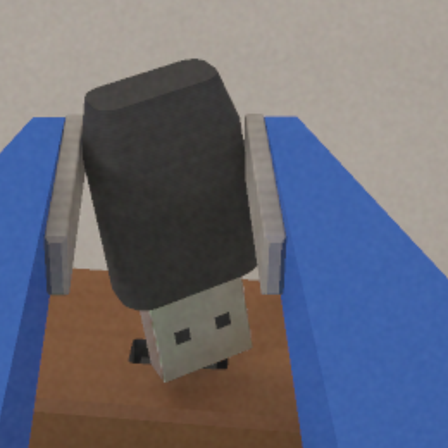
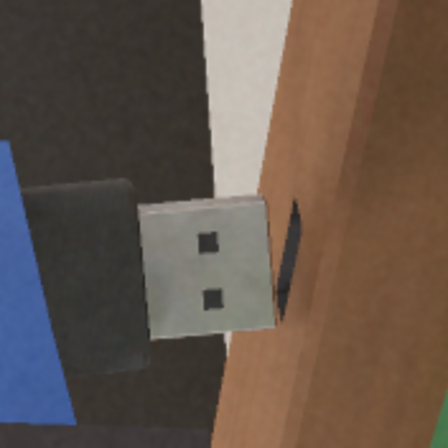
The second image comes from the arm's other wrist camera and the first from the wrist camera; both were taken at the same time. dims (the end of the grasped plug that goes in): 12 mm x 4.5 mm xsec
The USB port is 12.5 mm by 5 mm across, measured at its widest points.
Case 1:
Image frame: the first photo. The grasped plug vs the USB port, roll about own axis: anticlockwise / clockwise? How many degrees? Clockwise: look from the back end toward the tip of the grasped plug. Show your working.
Across its tip, its midline runs from (157, 374) to (246, 339)
Matched to the USB port, that would run from (154, 359) to (251, 354)
So it's rolled about 29° anticlockwise
Answer: Anticlockwise, 29°

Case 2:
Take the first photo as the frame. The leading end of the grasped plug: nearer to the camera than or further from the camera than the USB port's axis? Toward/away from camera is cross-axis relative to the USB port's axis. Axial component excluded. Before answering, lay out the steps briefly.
The first photo: tip at (202, 357), USB port at (179, 354)
The second photo: tip at (270, 260), USB port at (288, 261)
Let g be the gap along the axis, d the offset away from the first photo's camera, and s the offset to the right in the first photo
s ≈ 2.9 mm
In the first photo it looks -0.3 mm out along the axis: 0.78 g + 0.62 d - 0.01 s = -0.3
In the second photo it looks 1.7 mm out along the axis: 0.98 g + 0.17 d - 0.12 s = 1.7
Solving: g = 2.8 mm, d = -3.9 mm
Answer: Nearer

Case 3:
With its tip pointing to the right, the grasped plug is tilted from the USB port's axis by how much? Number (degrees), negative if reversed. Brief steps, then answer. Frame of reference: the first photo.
Tip at (202, 357)
30 mm back along its center line: (161, 140)
If it were straight, that would be at (205, 139)
The difference has a component of 44.3 px to the left
At about 9.11 px/mm, that's 44.3 / 9.11 = 4.9 mm
Its back end leans asin(4.9 / 30) = 9° that way, so its tip points to the right
Answer: 9

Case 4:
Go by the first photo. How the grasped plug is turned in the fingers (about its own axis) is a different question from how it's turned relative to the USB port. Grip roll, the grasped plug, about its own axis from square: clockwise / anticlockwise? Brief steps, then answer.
Across its tip, its midline runs from (157, 374) to (246, 339)
Square in the fingers, that would run from (154, 363) to (250, 350)
So it's rolled about 22° anticlockwise
Answer: Anticlockwise

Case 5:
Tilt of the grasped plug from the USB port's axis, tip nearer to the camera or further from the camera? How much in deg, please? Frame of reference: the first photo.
Nearer, 1°
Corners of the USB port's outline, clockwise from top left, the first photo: (133, 338), (230, 345), (227, 370), (127, 362)
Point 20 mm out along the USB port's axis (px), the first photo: (179, 219)
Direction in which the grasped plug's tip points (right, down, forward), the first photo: [0.17, 0.87, 0.46]
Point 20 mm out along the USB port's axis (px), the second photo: (80, 255)
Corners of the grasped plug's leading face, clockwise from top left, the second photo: (262, 192), (267, 200), (277, 328), (272, 317)
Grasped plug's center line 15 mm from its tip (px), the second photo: (109, 275)
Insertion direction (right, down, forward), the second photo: [1.00, 0.03, 0.07]
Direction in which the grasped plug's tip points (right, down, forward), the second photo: [0.99, -0.10, -0.03]
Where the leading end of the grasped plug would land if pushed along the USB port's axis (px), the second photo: (299, 261)
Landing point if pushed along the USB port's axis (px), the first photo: (202, 374)

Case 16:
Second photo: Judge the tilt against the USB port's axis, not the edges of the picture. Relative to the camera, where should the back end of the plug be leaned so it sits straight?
Toward the camera

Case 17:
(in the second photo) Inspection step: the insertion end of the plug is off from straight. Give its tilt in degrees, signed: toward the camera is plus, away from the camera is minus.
6°
